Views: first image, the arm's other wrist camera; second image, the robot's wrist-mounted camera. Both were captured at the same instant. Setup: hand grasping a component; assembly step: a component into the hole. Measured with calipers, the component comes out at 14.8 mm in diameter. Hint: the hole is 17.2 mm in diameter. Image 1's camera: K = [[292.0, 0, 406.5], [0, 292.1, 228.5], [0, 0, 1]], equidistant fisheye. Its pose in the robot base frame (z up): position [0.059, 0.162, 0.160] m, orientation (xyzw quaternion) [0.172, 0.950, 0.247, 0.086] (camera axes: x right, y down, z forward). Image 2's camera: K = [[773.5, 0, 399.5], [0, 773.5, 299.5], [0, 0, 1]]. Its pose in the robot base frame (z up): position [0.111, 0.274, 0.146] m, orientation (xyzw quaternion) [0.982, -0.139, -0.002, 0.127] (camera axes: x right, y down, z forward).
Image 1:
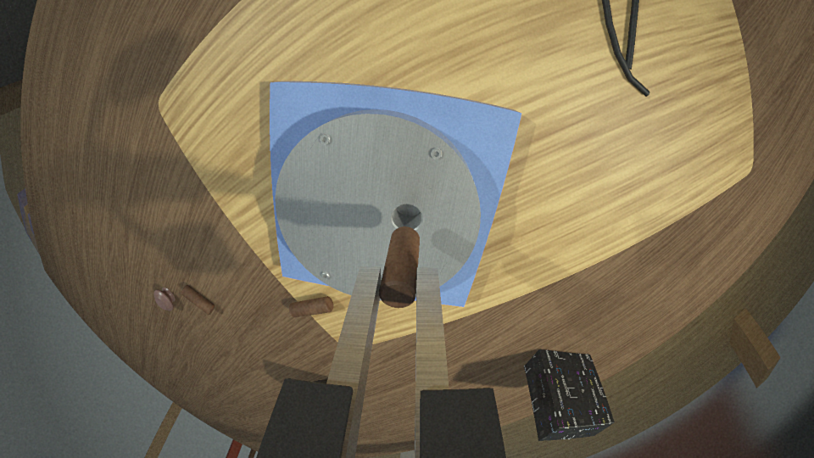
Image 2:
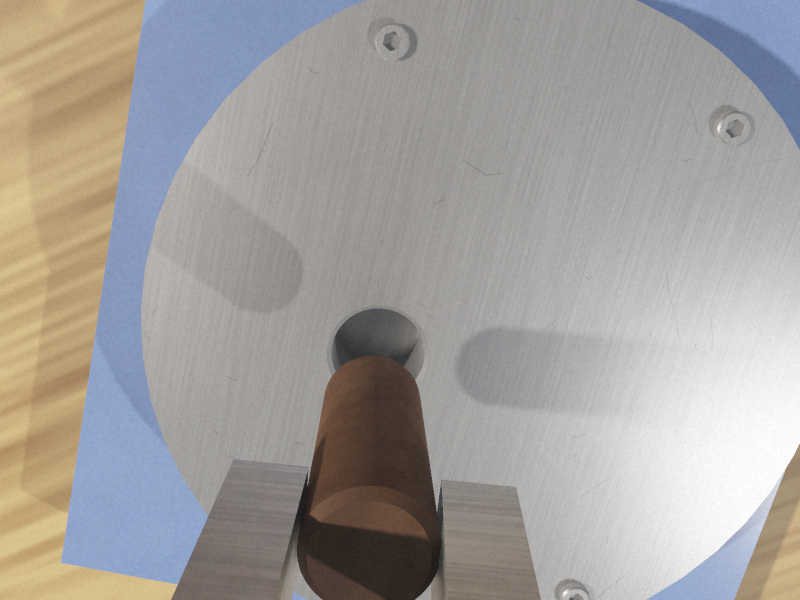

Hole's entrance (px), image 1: [406, 218]
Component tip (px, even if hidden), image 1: [405, 238]
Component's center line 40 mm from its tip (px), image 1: [397, 290]
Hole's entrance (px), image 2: [378, 354]
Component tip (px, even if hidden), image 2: [372, 398]
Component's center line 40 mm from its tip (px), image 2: [369, 538]
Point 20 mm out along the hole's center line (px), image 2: [378, 395]
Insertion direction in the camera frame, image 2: [-0.03, -0.25, 0.97]
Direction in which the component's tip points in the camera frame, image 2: [-0.03, -0.24, 0.97]
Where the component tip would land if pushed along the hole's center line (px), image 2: [372, 354]
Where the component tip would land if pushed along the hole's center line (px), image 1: [408, 218]
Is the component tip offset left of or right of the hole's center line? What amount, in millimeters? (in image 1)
Right, 1 mm
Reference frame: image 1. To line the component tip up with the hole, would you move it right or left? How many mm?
Left, 1 mm
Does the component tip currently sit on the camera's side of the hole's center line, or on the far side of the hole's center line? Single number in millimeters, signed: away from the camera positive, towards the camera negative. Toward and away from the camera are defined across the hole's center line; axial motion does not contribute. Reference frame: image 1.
0
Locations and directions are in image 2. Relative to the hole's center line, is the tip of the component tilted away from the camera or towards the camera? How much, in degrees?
0 deg
